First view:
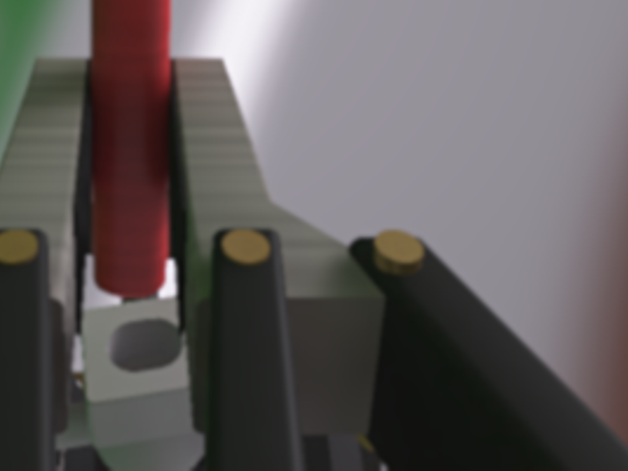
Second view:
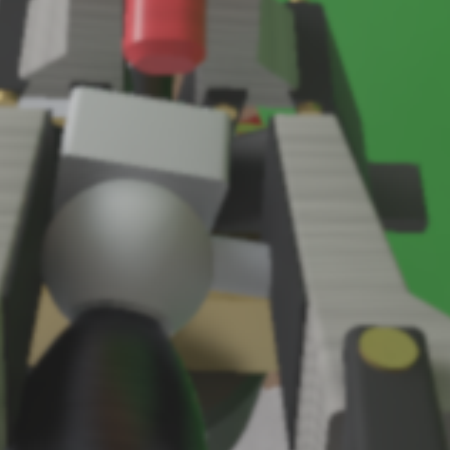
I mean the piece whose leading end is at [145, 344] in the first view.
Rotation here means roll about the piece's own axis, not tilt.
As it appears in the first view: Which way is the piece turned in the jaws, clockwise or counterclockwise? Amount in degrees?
8 deg counterclockwise
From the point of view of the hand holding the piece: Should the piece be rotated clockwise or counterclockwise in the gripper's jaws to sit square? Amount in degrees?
8 deg counterclockwise
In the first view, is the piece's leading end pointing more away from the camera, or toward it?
toward
